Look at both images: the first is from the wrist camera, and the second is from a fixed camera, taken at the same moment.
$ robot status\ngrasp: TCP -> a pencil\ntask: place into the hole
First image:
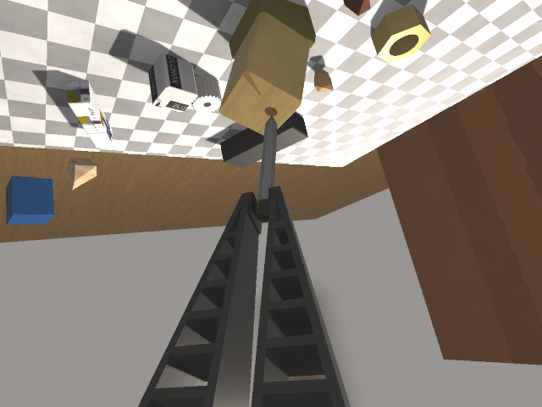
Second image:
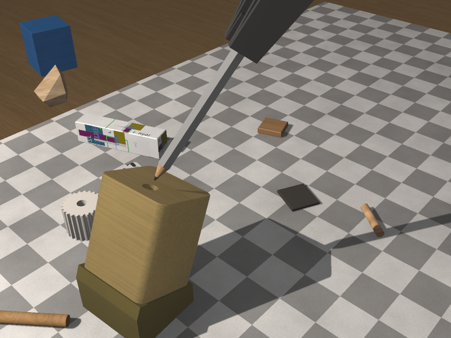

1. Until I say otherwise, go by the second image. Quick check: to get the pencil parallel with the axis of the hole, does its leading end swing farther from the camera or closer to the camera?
Closer
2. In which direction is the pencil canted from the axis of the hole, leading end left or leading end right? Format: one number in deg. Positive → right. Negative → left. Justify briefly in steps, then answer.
Leading end at [154, 180]
50 mm back along its center line: [204, 103]
If it were straight, that would be at [175, 87]
The difference has a component of 31.6 px right
At about 2.03 px/mm, that's 31.6 / 2.03 = 15.6 mm
Its back end leans asin(15.6 / 50) = 18° that way, so its leading end points left
Answer: -18
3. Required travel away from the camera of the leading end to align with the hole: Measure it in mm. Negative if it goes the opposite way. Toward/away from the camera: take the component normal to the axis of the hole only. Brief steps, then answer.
The second image: leading end at [154, 180], hole at [150, 187]
The first image: leading end at [271, 115], hole at [271, 111]
Let g be the gap along the axis, d the offset away from the second image's camera, and s the offset to the right in the second image
s ≈ 1.3 mm
In the second image it looks 4.0 mm out along the axis: 0.94 g + 0.34 d = 4.0
In the first image it looks 1.1 mm across the axis (right is positive): -0.95 d - 0.3 s = 1.1
Solving: g = 4.8 mm, d = -1.6 mm
Answer: 1.6
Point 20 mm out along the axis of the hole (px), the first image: [266, 135]
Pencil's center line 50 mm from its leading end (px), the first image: [268, 161]
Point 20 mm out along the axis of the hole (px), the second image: [158, 151]
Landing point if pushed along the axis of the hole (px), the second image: [152, 188]
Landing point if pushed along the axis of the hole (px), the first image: [273, 110]
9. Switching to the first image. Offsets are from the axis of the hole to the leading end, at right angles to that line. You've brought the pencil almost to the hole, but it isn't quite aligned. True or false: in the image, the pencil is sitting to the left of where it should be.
False
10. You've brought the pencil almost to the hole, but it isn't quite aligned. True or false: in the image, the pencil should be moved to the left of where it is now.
True
